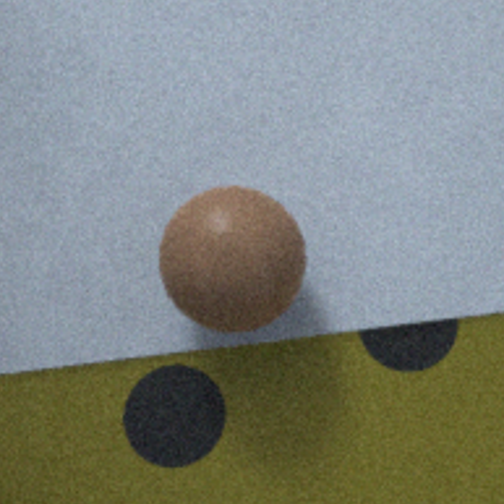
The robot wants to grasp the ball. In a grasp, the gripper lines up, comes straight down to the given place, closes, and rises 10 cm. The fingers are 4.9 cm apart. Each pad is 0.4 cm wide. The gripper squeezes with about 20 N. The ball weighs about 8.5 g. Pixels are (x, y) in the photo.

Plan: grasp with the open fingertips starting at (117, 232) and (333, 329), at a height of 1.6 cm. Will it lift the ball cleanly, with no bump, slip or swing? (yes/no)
yes
